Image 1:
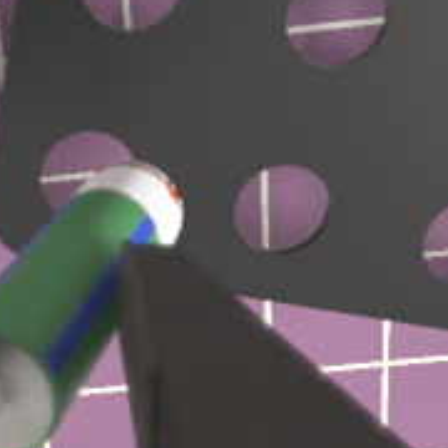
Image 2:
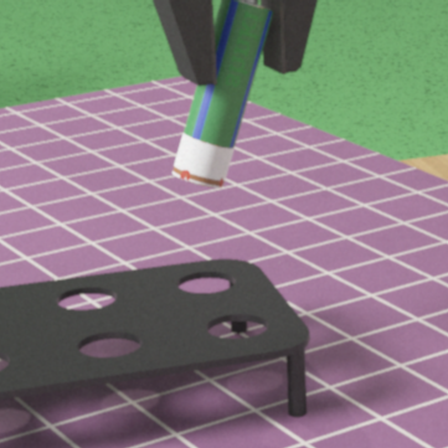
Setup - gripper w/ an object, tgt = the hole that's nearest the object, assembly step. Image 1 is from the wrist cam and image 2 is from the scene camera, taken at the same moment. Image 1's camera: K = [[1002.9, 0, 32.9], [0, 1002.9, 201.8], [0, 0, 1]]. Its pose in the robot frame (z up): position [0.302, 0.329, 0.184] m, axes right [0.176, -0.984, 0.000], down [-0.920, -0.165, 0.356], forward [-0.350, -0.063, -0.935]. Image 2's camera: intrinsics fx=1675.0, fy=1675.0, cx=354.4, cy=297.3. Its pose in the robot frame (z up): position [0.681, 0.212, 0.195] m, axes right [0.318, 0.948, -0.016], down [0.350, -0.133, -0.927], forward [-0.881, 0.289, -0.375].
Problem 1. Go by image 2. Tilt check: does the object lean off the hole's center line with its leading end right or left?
Left
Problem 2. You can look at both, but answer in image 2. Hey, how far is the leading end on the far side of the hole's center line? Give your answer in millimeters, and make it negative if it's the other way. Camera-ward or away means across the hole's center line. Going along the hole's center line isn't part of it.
-8.1
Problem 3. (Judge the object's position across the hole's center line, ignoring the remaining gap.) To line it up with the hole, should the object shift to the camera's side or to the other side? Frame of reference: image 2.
the other side
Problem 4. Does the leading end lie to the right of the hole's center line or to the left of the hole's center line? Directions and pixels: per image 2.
Left
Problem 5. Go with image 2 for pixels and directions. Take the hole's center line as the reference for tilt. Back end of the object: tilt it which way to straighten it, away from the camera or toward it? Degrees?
Toward the camera, 9°
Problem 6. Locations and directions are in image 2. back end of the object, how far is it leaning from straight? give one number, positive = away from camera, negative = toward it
+9°
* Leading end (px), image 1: x=131, y=209
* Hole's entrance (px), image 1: x=89, y=178
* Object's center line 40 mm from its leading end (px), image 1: x=27, y=345
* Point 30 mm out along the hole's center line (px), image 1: x=100, y=247
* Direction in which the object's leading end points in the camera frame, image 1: [0.36, -0.35, 0.87]
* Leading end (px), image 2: x=197, y=180
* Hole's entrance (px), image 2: x=206, y=282
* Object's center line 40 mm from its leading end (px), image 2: x=238, y=38
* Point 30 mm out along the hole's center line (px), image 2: x=200, y=181
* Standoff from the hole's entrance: 32.8 mm
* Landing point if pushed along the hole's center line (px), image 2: x=203, y=292
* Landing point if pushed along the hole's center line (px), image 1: x=113, y=138
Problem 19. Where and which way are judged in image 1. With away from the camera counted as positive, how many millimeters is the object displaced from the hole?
-6.1 mm
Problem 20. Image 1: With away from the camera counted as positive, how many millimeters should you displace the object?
6.1 mm
